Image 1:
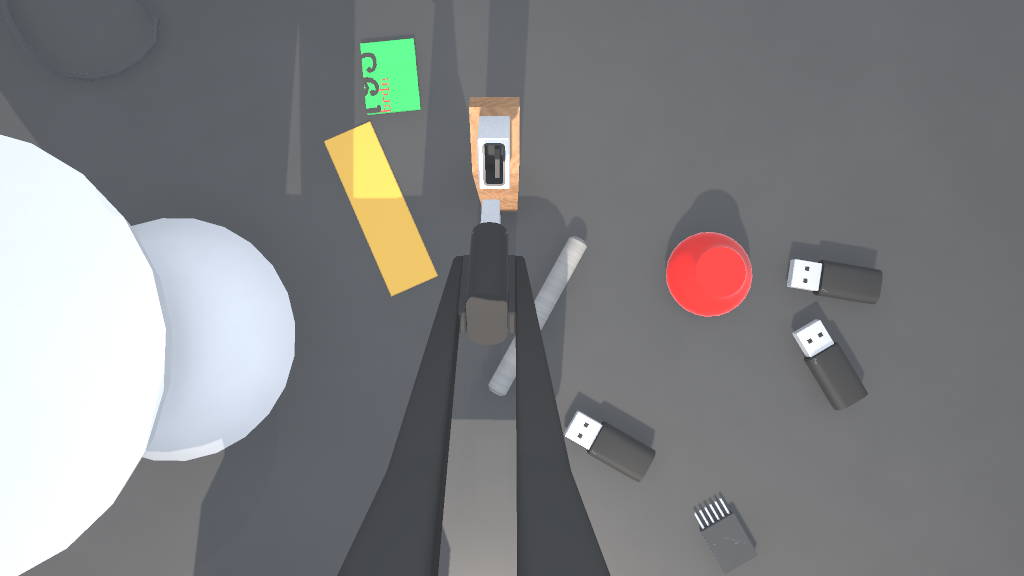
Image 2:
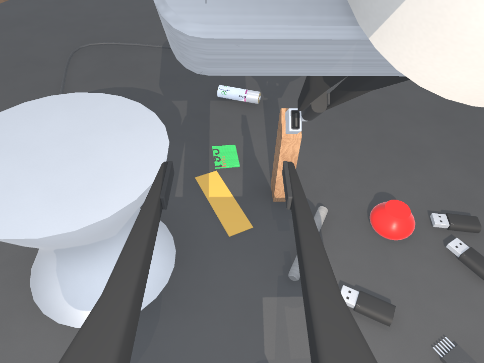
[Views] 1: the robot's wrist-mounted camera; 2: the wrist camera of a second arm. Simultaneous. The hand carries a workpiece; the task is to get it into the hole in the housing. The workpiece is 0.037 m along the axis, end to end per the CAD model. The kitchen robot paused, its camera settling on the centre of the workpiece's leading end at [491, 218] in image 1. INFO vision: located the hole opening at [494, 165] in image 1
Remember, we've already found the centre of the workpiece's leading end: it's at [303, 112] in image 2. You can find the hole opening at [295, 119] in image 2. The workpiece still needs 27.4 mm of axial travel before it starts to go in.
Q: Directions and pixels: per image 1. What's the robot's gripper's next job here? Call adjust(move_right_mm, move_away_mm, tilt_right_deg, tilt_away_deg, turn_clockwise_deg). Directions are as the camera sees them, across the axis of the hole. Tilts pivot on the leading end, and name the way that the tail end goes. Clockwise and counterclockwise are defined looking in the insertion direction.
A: adjust(0.0, 0.1, 0, 0, 0)
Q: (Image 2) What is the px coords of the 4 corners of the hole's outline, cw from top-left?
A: [291, 110], [298, 110], [299, 128], [291, 128]
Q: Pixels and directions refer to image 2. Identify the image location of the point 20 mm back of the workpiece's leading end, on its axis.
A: [311, 105]
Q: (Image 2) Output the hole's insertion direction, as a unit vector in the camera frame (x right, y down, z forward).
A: [-0.06, 0.01, 1.00]
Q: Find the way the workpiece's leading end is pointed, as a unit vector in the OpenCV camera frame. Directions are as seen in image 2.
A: [-0.06, 0.01, 1.00]
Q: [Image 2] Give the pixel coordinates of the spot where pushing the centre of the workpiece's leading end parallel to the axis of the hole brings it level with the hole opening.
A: [295, 119]
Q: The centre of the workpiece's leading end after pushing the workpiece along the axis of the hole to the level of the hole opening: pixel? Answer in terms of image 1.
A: [493, 164]
